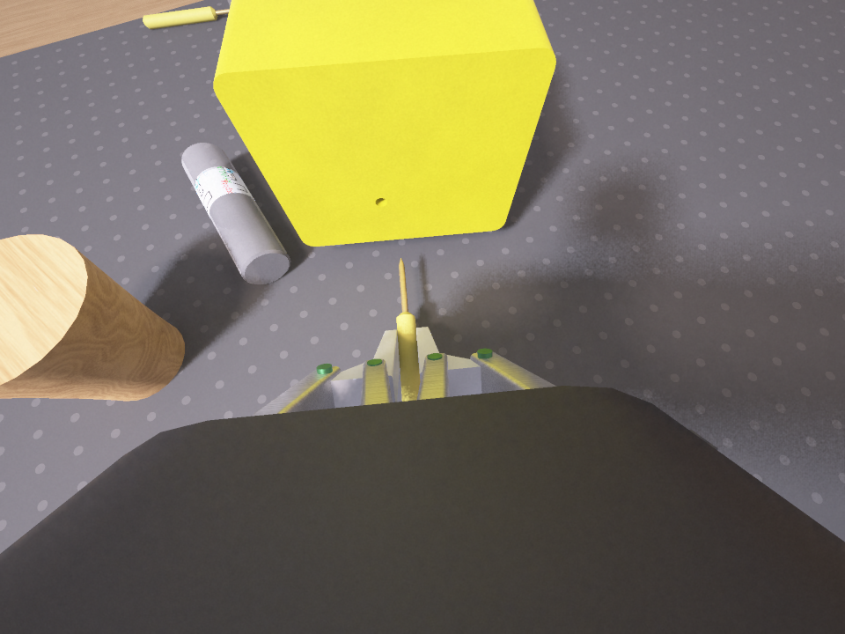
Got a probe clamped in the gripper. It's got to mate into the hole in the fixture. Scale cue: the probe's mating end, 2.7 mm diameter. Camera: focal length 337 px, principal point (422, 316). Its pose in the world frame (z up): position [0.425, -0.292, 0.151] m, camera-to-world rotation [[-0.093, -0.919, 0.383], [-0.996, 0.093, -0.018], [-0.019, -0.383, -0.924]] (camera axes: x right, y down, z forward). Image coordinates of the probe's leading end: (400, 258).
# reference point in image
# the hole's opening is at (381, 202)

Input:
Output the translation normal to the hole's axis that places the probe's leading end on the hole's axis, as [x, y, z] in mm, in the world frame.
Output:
[0.0, 5.2, 26.0]

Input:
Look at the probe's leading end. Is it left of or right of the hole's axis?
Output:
right

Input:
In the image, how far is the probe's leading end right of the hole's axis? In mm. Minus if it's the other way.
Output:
+6.7

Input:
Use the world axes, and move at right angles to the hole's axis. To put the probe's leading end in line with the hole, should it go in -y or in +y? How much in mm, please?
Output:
+y, 5.2 mm

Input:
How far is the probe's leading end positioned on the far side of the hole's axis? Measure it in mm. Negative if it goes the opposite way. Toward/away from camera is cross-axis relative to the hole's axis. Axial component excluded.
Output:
+25.7

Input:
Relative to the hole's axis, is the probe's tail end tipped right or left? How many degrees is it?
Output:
0.0°

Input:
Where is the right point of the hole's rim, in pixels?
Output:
(387, 202)

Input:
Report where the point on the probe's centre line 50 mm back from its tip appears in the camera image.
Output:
(409, 363)

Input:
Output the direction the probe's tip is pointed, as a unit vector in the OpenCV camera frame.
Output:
[-0.09, -0.92, 0.38]

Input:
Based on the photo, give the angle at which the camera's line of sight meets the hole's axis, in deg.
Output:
48.4°

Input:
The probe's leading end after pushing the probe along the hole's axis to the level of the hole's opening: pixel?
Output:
(399, 239)

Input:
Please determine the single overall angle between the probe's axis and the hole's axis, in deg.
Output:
0.0°
